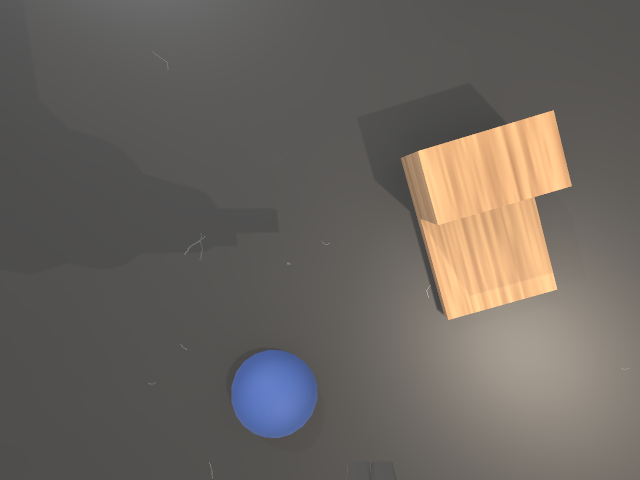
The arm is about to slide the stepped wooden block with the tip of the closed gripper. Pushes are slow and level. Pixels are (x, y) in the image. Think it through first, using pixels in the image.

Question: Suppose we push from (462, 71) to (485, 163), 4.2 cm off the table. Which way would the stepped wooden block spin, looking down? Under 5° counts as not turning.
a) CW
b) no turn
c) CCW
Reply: Center of mass: (479, 191)
Looking along the push, its line passes 0.1 cm right of the center of mass.
That leaves almost no lever to turn it.
Answer: b
